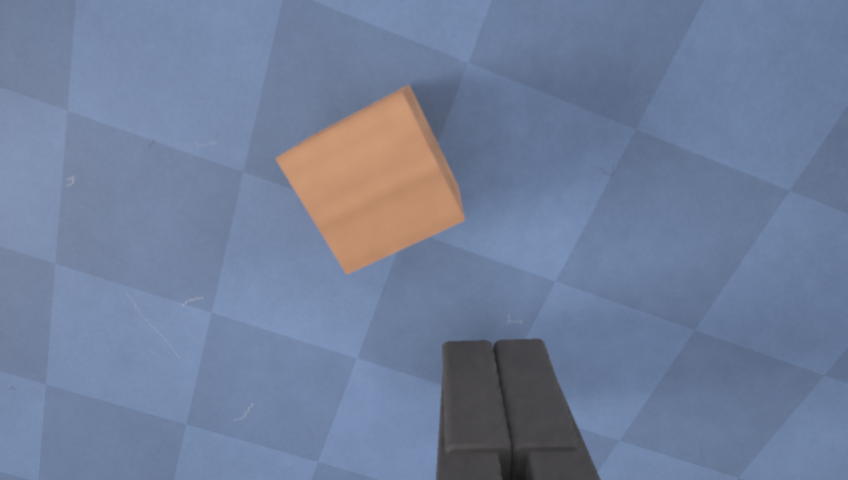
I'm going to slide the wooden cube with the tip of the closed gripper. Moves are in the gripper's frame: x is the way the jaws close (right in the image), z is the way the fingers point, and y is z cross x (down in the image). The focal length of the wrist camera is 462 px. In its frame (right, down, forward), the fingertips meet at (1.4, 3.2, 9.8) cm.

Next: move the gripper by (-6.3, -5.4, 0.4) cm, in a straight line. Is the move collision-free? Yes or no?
No
